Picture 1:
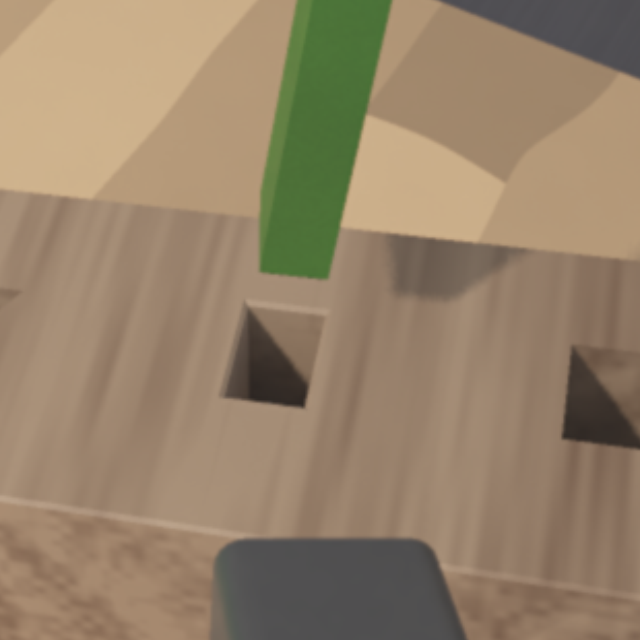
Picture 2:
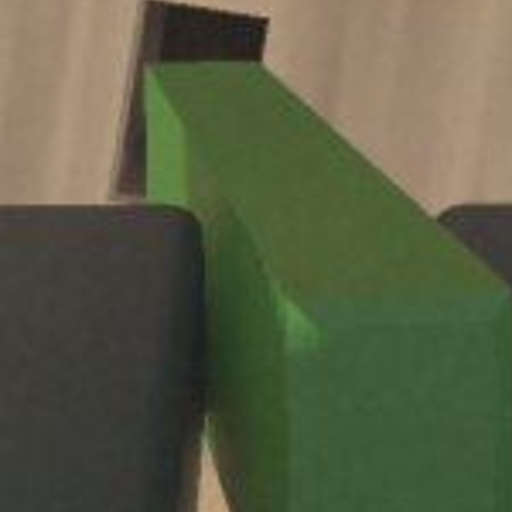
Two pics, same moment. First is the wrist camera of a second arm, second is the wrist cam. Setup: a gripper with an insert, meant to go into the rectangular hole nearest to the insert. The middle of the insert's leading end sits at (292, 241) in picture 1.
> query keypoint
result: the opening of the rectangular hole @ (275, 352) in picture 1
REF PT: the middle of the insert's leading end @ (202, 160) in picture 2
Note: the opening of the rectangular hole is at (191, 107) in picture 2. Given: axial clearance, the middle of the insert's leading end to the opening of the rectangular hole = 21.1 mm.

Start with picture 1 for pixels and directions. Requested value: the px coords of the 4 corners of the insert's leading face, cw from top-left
(266, 204), (317, 209), (319, 279), (265, 273)

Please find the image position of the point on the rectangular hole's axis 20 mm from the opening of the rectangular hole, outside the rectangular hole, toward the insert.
(276, 245)

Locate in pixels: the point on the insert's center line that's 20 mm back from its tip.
(318, 117)

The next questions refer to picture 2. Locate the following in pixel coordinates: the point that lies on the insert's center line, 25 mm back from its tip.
(238, 220)

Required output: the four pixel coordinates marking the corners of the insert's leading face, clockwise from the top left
(157, 74), (245, 72), (246, 245), (159, 248)

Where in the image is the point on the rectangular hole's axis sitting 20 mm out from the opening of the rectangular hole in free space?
(176, 151)

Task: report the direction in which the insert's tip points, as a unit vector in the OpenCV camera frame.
[-0.13, -0.06, 0.99]

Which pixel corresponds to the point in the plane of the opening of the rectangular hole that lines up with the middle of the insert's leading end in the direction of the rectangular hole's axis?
(215, 112)

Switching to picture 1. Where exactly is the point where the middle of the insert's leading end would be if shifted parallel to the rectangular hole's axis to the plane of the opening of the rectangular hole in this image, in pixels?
(290, 355)

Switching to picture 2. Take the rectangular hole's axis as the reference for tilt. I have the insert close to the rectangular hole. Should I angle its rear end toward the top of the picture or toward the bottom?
Bottom

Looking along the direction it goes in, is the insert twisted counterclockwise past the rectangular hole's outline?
Yes.

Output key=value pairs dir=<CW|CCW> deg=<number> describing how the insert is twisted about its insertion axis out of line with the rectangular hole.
dir=CCW deg=10

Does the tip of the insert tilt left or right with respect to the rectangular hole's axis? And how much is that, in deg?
8° left

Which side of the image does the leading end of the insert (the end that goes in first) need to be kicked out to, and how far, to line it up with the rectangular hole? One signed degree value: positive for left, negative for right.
-8°

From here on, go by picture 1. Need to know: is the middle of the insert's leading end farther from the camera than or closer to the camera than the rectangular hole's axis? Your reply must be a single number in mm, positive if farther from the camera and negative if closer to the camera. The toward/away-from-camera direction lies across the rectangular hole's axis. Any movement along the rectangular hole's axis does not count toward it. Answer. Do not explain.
-0.4
